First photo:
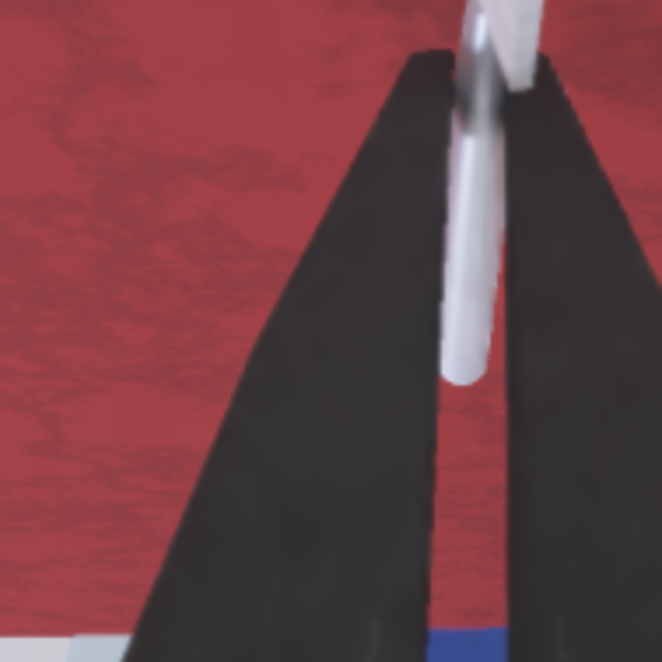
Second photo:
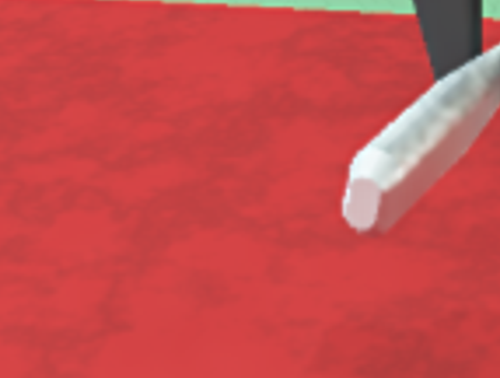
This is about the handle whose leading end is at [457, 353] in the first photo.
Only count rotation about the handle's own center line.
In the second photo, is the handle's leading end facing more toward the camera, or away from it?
Toward
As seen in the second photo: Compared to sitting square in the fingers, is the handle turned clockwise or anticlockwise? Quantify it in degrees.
Clockwise, 15°
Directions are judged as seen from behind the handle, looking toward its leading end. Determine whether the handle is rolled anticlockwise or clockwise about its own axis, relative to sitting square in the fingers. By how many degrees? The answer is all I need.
Anticlockwise, 15°
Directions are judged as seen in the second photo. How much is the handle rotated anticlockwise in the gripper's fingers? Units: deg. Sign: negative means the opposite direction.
-15
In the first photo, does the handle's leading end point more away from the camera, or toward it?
Away
